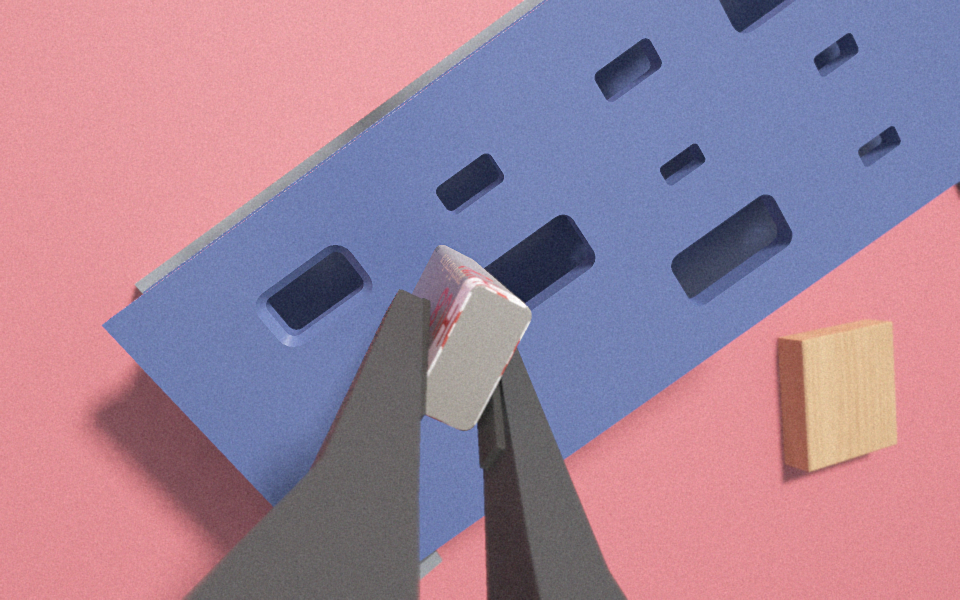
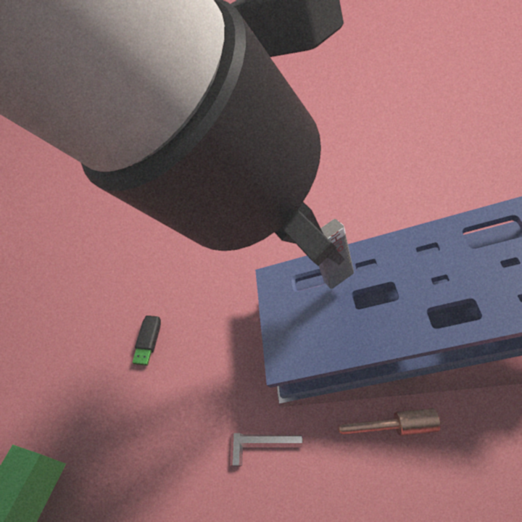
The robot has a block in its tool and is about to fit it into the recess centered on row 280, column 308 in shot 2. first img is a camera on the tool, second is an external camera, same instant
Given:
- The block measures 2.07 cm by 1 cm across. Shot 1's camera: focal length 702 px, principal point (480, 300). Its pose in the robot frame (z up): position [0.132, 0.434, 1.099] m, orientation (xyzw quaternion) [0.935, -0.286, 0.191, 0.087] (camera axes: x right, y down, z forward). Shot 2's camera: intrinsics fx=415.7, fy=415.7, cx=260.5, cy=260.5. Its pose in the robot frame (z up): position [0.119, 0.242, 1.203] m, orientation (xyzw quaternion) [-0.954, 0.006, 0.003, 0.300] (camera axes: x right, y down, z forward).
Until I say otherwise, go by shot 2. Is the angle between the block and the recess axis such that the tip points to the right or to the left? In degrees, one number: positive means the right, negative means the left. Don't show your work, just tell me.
-3

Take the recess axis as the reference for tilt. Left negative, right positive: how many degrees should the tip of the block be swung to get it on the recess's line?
3°

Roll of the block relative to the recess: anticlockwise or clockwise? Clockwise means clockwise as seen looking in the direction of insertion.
anticlockwise

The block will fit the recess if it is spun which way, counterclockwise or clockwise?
clockwise

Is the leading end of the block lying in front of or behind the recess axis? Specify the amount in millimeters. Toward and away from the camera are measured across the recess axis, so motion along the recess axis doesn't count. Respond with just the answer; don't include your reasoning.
16.9 mm in front

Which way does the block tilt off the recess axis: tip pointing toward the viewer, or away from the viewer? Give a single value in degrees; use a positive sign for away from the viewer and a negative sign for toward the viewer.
-2

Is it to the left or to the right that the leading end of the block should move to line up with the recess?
left

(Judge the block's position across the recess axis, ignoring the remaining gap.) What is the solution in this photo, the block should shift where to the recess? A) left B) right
A

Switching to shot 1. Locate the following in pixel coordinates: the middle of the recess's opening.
(314, 296)

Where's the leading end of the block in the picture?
(436, 295)

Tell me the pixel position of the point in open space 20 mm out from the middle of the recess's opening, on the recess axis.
(307, 321)

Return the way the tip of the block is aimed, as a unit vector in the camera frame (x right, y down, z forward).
[-0.16, -0.19, 0.97]

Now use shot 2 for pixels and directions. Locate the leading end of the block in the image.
(338, 276)

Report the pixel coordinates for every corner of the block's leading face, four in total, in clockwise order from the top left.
(322, 280), (346, 264), (355, 272), (331, 290)

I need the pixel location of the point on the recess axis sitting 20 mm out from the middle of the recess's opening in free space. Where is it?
(301, 266)

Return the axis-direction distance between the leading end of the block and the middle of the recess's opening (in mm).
14.8

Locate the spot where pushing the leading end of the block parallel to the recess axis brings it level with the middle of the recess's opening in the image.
(342, 286)

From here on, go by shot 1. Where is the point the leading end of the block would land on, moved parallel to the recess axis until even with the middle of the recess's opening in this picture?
(431, 279)

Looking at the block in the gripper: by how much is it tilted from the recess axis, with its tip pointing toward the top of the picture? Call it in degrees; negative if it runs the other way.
-4

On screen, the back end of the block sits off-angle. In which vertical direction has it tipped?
Up
